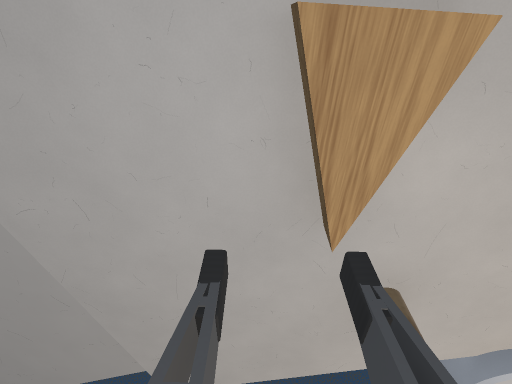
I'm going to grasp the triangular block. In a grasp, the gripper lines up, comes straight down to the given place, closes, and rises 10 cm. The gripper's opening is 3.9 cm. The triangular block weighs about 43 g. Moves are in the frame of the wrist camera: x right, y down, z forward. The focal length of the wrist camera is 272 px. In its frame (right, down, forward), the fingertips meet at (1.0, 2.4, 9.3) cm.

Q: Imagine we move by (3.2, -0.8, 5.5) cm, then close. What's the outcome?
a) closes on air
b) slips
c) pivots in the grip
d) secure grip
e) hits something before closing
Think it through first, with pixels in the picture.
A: Open fingertips: (297, 222) and (368, 223)
Their height above the table: 0.7 cm
Way in: clear.
The fingers overlap it by 1.4 cm from their tips.
Width at the pads: 0.7 cm
Once gripped, the pads press on it about 15° from head-on.
Weight: about 43 g
Center of mass: (360, 111), 6.2 cm horizontally from the middle of where it's gripped
The pads can hold that.
Answer: d
